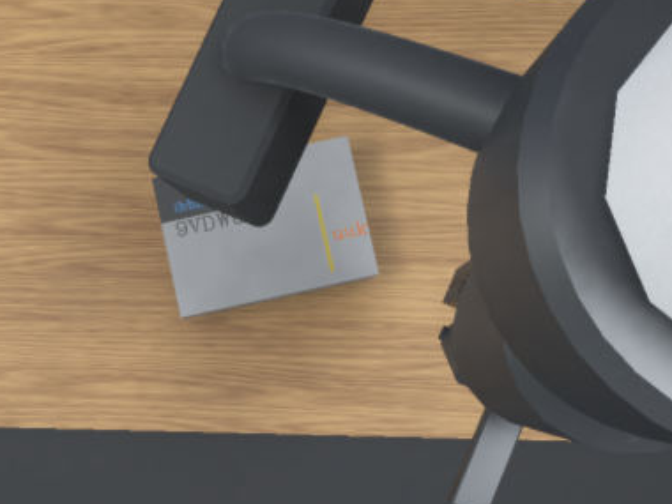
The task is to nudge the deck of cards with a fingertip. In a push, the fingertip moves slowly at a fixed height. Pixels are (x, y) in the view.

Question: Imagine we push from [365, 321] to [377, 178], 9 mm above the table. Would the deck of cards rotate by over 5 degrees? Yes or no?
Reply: Yes
